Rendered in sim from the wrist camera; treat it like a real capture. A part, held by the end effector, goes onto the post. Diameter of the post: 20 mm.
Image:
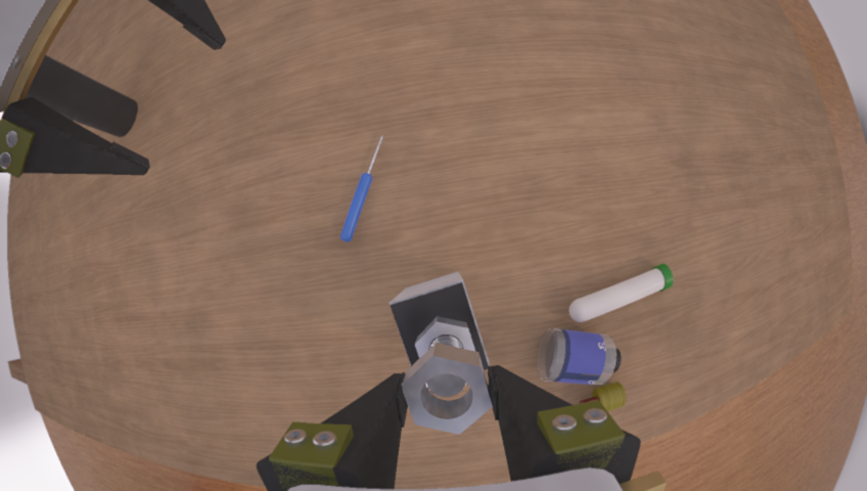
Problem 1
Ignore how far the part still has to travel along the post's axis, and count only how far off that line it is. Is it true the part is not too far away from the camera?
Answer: Yes
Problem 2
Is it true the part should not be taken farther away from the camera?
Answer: No
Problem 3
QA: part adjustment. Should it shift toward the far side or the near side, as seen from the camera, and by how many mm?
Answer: Far side, 1.0 mm
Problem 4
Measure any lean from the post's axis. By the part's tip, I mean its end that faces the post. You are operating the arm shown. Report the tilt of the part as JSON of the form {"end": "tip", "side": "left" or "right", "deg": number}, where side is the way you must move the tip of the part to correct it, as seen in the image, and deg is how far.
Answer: {"end": "tip", "side": "left", "deg": 3}
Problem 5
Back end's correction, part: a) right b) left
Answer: a
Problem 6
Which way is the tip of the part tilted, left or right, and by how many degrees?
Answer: Right, 3 degrees
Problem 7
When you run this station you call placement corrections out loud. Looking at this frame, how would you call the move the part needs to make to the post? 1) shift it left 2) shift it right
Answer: 1
